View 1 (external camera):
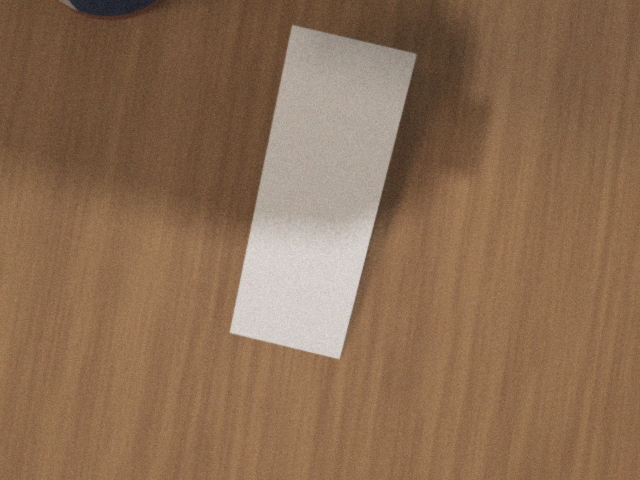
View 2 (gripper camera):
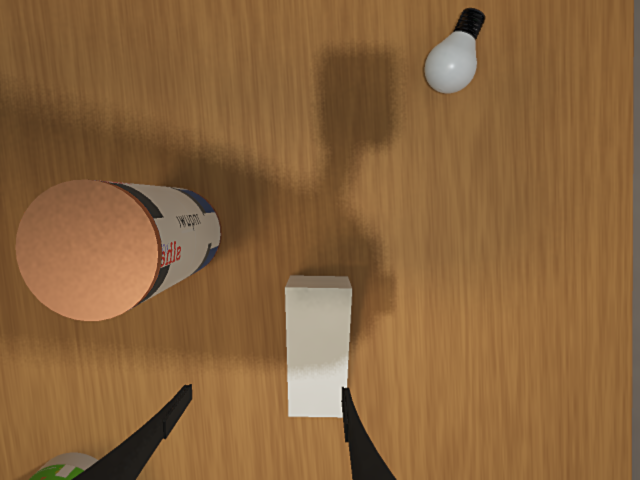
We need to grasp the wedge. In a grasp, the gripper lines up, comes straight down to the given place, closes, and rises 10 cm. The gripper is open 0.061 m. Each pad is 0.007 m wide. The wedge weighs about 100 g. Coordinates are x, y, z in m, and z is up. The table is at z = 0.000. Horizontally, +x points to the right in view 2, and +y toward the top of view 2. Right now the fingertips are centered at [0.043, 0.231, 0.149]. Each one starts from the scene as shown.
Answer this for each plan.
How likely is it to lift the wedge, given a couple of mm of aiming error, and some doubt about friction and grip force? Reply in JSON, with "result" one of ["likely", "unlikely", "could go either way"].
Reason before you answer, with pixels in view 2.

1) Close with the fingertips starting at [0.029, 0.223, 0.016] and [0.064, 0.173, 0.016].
Open fingertips: [272, 319] and [319, 385]
Their height above the table: 0.016 m
Way in: clear.
The fingers overlap it by 0.012 m from their tips.
They meet a corner or a slope.
That's too steep for friction to hold.
Answer: {"result": "unlikely"}

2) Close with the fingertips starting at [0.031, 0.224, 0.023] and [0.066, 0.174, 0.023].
Open fingertips: [273, 320] and [321, 388]
Their height above the table: 0.023 m
Way in: clear.
The fingers overlap it by 0.007 m from their tips.
They meet a corner or a slope.
That's too steep for friction to hold.
Answer: {"result": "unlikely"}
